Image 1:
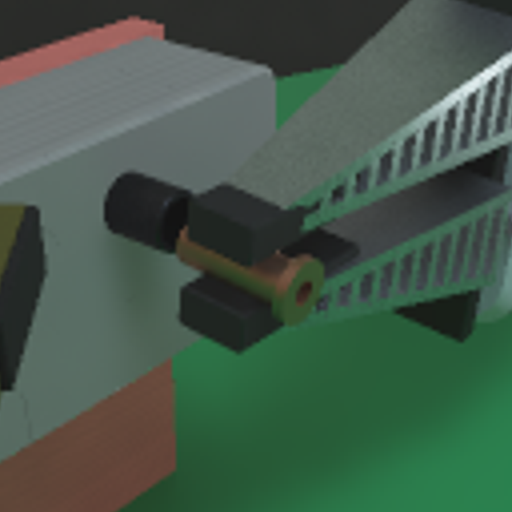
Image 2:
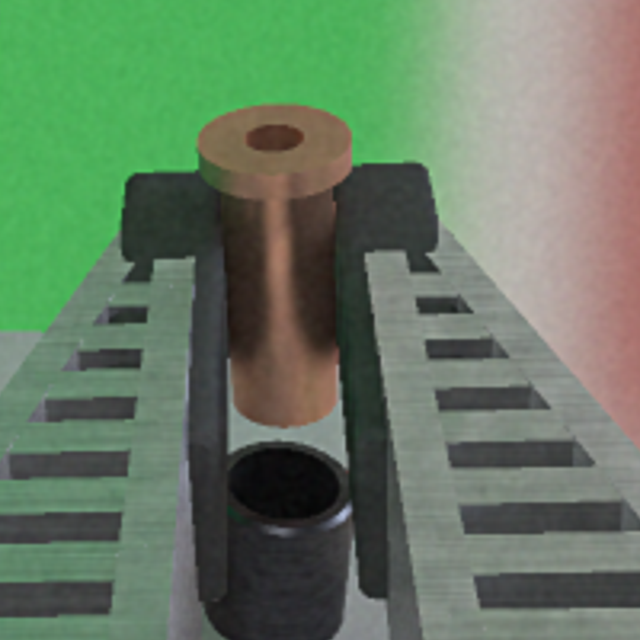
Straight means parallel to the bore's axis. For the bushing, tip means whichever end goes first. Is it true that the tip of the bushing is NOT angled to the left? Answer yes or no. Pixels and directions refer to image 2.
yes
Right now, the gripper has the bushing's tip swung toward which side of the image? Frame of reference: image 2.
Right
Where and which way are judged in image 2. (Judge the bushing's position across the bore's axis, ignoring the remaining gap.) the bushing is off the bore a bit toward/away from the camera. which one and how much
away, 3.4 mm
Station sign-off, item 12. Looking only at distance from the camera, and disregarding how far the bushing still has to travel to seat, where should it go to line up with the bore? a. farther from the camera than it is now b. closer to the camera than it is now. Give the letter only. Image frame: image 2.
b
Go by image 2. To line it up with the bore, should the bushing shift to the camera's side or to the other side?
the camera's side
